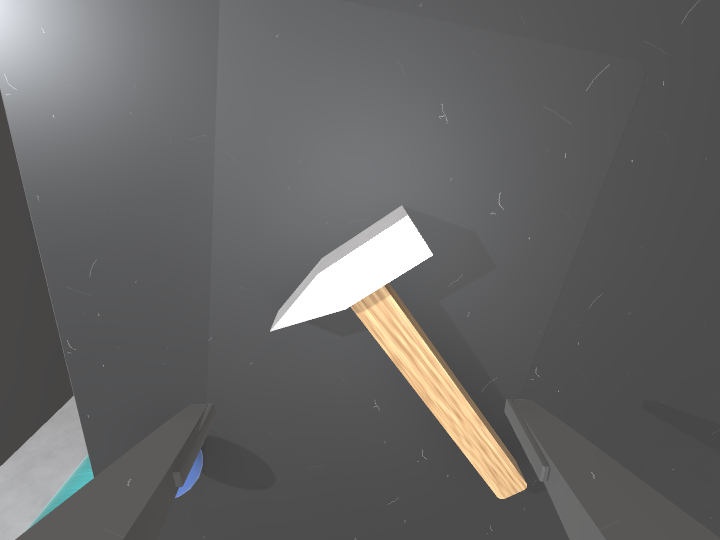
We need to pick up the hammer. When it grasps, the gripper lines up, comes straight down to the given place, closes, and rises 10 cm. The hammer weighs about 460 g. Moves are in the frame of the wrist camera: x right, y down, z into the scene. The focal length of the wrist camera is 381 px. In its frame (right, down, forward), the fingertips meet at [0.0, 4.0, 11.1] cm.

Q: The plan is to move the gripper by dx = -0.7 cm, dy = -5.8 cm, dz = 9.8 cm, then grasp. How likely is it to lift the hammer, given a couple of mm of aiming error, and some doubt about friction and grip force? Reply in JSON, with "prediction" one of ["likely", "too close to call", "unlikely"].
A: {"prediction": "unlikely"}

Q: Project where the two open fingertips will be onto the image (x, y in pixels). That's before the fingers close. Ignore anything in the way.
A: [271, 236] and [424, 234]
